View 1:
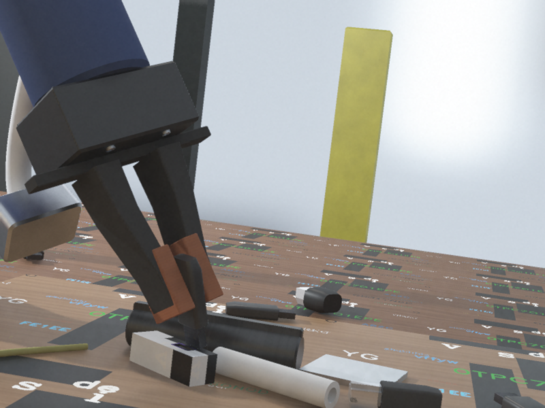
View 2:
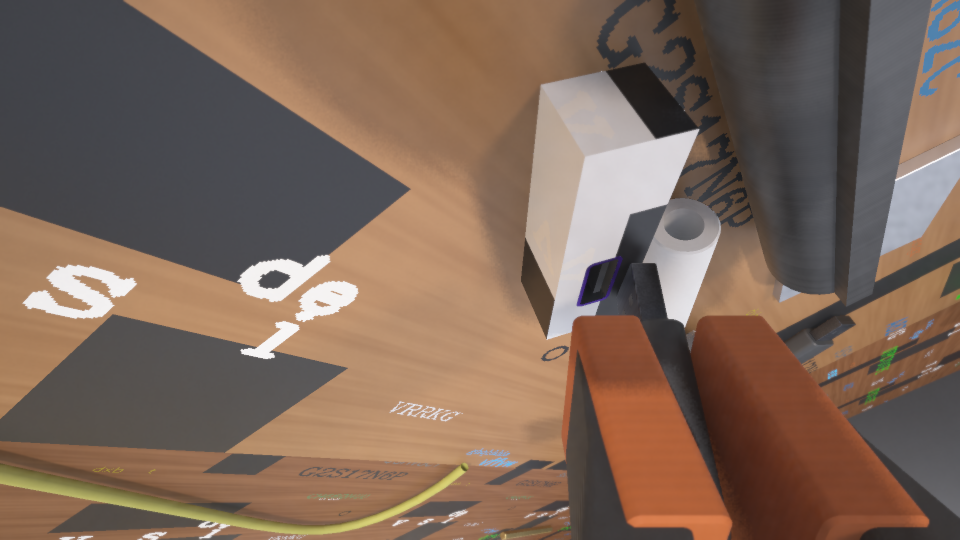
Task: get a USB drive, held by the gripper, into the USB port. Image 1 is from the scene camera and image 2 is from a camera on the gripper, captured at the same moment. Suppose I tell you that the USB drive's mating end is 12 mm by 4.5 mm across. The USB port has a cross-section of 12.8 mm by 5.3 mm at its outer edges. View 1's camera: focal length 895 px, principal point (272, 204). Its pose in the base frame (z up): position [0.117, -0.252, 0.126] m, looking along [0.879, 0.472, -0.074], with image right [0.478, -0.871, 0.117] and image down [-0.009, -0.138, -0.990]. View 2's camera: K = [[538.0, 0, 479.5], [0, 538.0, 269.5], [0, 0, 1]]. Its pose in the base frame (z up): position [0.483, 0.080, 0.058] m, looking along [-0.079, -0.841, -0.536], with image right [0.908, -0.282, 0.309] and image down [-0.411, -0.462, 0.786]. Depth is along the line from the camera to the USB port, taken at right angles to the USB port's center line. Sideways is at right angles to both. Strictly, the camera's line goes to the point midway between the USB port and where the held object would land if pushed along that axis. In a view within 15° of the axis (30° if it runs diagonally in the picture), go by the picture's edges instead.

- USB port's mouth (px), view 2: (598, 282)
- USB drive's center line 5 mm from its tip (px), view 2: (639, 304)
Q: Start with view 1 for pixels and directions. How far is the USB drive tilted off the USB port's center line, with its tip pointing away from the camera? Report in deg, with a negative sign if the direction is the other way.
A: 13
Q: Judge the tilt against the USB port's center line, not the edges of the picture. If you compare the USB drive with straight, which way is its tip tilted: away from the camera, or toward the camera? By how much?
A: Away from the camera, 13 degrees
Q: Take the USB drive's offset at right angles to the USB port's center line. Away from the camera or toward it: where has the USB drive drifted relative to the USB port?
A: Away from it
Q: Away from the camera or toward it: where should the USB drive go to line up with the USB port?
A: Toward it
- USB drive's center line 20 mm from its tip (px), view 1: (191, 309)
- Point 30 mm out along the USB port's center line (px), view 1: (190, 289)
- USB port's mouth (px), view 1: (183, 347)
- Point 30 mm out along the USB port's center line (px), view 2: (684, 444)
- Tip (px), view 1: (196, 344)
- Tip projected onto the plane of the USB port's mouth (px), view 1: (195, 346)
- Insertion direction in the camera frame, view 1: [-0.12, 0.99, 0.07]
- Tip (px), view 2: (635, 280)
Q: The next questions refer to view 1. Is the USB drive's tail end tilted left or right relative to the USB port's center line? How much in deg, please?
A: 13° left
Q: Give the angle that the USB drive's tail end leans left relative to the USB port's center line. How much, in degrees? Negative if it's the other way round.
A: 13
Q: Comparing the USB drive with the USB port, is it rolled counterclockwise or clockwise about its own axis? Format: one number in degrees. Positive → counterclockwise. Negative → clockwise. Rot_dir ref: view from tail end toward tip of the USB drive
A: 0
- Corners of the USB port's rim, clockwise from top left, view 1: (171, 344), (179, 343), (195, 349), (187, 350)
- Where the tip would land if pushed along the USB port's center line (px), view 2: (632, 276)
